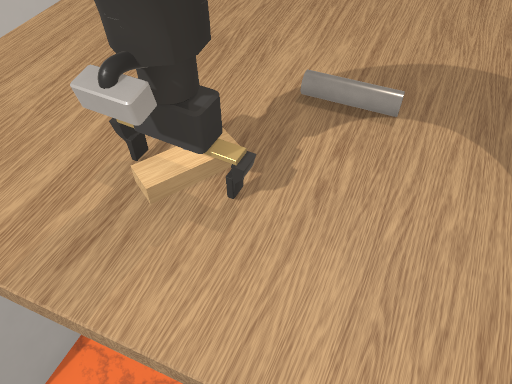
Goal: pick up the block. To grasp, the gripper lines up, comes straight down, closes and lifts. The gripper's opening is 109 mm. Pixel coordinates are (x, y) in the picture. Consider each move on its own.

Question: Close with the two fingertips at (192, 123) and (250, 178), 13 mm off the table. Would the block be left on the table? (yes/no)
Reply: no

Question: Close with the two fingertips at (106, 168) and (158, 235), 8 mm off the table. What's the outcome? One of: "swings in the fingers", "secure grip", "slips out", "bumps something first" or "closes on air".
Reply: closes on air

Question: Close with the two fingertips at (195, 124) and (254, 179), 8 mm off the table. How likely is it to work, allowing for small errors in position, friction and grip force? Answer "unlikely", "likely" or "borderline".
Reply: likely

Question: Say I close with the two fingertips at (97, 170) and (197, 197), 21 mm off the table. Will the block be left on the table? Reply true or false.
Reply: true

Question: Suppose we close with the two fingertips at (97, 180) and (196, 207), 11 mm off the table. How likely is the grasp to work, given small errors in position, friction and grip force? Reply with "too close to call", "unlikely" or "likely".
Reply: unlikely

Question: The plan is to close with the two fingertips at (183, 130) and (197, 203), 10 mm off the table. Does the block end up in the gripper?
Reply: Yes.

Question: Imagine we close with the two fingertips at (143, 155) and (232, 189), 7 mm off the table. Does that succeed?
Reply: Yes

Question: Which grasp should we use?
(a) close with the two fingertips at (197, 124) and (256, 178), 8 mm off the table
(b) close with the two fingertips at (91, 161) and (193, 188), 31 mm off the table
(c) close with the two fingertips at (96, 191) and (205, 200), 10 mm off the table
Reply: (a)

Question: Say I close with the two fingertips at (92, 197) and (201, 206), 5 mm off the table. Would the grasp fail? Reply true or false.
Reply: true
